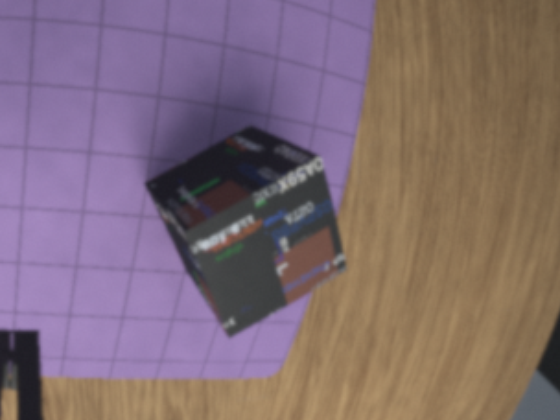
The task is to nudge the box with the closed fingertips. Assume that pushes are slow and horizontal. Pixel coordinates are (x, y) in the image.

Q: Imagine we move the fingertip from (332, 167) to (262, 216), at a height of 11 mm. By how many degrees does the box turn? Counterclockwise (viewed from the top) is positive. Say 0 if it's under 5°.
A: -27

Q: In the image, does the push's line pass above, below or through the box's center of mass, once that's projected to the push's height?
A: Below it

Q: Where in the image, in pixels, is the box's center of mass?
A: (244, 223)

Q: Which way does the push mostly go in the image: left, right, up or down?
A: left
